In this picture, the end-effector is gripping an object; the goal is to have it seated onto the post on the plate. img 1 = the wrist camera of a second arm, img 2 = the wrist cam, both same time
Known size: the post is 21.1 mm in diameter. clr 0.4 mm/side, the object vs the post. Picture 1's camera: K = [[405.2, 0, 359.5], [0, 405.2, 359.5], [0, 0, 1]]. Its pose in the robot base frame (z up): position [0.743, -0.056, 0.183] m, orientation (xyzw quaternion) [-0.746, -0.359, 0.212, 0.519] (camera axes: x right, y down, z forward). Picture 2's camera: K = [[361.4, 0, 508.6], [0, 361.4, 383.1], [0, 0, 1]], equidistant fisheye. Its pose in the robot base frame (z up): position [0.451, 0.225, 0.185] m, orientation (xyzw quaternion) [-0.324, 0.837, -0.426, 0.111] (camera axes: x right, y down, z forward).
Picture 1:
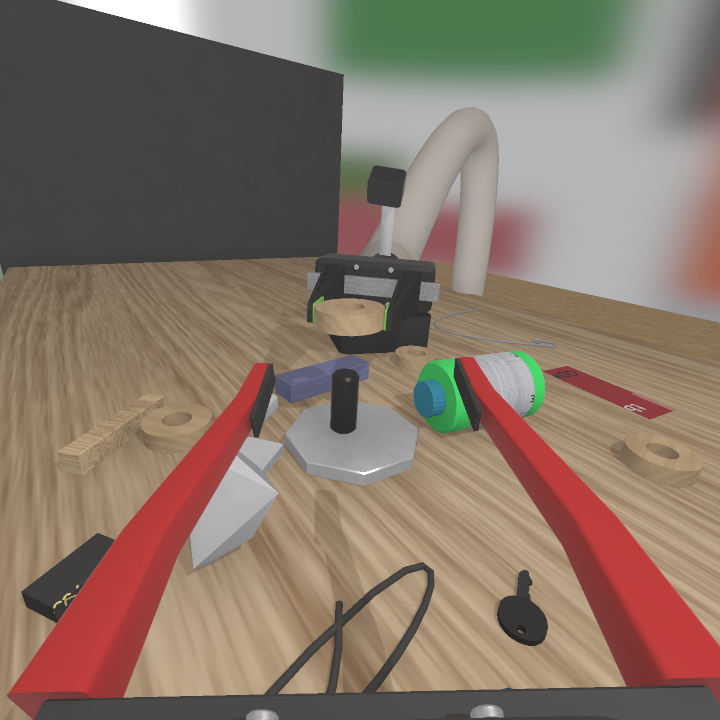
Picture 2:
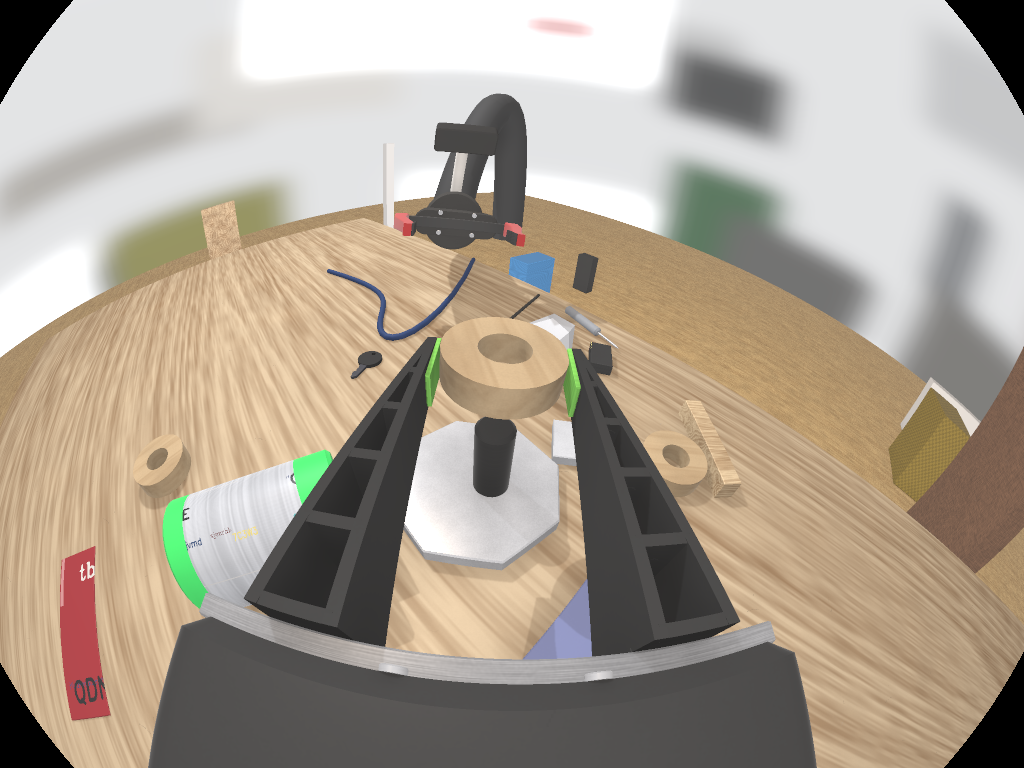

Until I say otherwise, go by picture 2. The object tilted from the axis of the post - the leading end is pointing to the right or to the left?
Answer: left

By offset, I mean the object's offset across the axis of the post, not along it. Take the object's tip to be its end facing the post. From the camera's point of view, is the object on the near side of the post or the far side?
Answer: The near side.

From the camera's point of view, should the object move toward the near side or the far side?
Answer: Toward the far side.

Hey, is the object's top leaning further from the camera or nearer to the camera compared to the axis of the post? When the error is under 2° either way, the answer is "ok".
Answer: ok
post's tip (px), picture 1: [345, 373]
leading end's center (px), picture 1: [349, 325]
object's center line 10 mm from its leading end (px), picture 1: [349, 312]
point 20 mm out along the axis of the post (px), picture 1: [346, 348]
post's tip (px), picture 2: [495, 426]
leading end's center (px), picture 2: [501, 377]
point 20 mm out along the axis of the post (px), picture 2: [498, 395]
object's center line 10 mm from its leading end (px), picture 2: [504, 357]
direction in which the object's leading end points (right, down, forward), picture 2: [-0.13, 0.78, 0.61]
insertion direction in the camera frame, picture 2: [-0.09, 0.79, 0.61]
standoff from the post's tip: 35 mm
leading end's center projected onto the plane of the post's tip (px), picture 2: [495, 436]
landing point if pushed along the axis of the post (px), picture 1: [347, 369]

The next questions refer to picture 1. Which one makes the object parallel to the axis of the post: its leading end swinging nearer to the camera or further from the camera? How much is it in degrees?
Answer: 0°
